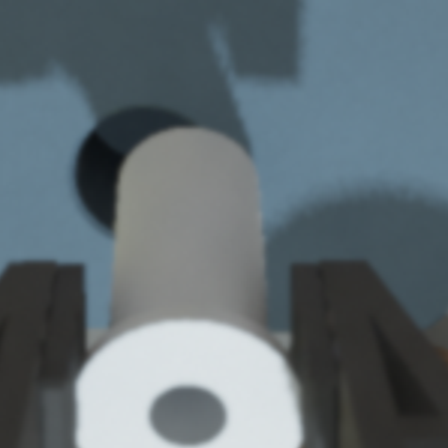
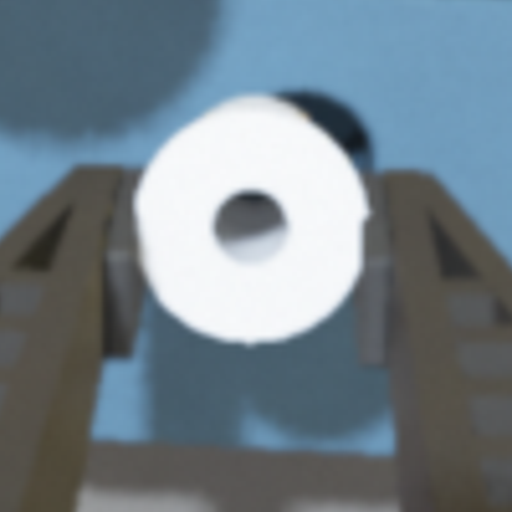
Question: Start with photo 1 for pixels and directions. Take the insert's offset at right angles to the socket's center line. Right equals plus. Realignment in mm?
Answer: -4.0 mm

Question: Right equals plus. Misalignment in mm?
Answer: 4.0 mm

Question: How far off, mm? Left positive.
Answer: -4.0 mm

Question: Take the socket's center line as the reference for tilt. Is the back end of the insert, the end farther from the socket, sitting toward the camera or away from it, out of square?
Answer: Away from it

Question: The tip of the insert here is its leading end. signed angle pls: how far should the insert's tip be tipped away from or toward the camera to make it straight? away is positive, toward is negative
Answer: +10.4°
